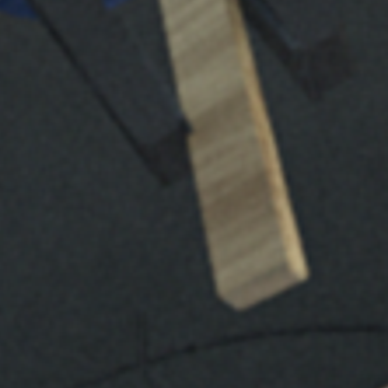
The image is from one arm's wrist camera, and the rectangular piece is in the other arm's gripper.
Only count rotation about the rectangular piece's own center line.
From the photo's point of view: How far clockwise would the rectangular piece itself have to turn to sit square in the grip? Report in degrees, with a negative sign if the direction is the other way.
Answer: 15
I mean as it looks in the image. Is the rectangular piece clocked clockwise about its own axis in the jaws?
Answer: No
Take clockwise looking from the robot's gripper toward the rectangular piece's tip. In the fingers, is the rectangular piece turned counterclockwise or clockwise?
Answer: Clockwise
